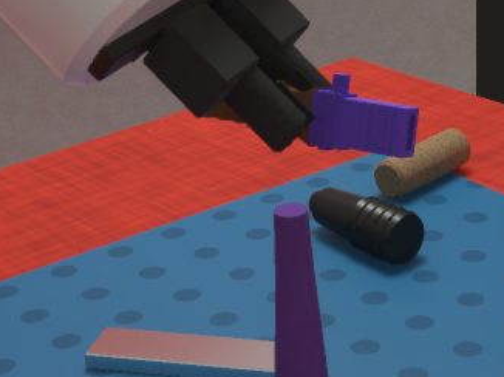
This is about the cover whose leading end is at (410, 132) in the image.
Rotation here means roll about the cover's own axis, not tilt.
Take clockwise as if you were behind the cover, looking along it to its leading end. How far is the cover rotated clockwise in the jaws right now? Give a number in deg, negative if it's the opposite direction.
-23
